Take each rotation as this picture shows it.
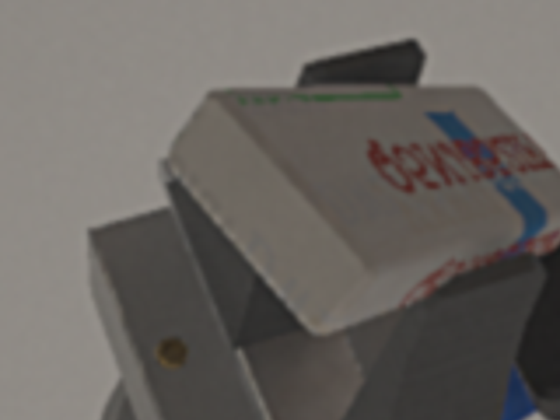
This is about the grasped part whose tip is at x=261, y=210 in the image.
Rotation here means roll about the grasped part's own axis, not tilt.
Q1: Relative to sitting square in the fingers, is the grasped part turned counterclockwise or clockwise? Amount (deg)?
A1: Counterclockwise, 9.7°
